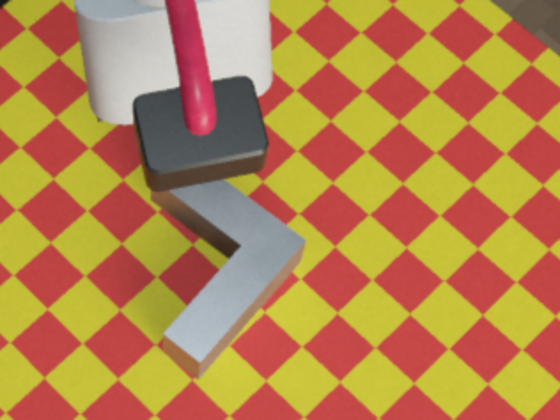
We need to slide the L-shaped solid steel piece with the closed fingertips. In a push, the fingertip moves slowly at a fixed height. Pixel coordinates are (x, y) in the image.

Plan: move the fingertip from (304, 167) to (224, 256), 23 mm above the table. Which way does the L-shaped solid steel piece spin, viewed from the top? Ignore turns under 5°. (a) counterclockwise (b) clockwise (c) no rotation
c
